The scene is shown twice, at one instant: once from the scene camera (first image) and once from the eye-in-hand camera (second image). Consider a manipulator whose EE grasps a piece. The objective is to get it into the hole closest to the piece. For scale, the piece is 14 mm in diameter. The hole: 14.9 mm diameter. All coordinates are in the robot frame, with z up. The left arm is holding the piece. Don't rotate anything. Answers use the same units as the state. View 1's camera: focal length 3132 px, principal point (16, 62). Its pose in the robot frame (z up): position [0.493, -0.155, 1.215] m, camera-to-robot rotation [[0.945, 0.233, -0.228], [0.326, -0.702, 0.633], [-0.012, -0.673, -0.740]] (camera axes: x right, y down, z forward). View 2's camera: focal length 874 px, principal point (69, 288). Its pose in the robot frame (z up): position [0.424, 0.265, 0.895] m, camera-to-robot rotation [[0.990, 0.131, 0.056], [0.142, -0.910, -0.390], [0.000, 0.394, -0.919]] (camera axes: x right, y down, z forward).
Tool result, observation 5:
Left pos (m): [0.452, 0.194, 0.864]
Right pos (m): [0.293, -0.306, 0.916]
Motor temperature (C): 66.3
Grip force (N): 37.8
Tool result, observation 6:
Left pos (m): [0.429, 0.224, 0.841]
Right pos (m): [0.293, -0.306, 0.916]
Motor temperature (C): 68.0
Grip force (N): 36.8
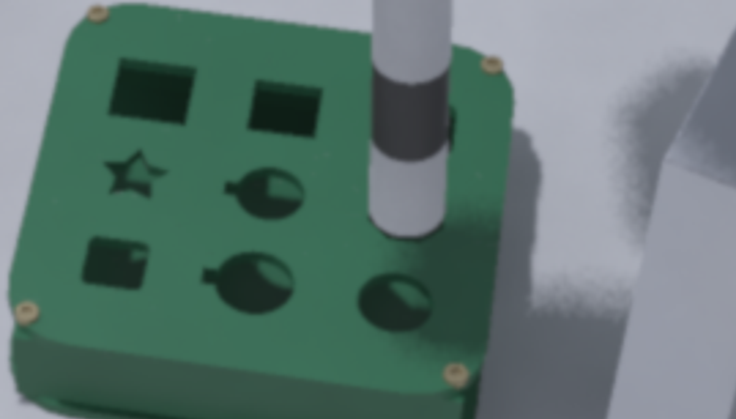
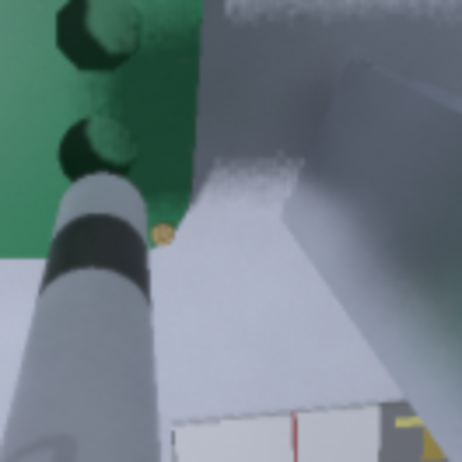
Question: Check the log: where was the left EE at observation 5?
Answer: [0.452, 0.194, 0.864]

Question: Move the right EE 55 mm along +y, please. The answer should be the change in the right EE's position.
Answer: [0.000, 0.055, 0.000]

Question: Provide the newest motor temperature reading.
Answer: 68.0 C

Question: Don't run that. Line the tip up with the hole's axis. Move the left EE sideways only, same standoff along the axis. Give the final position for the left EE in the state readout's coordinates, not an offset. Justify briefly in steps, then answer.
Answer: Now at [0.429, 0.224, 0.841]
Move by [0.000, 0.002, 0.000]
x: 0.429 + 0.000 = 0.429
y: 0.224 + 0.002 = 0.226
z: 0.841 + 0.000 = 0.841
So: [0.429, 0.226, 0.841]
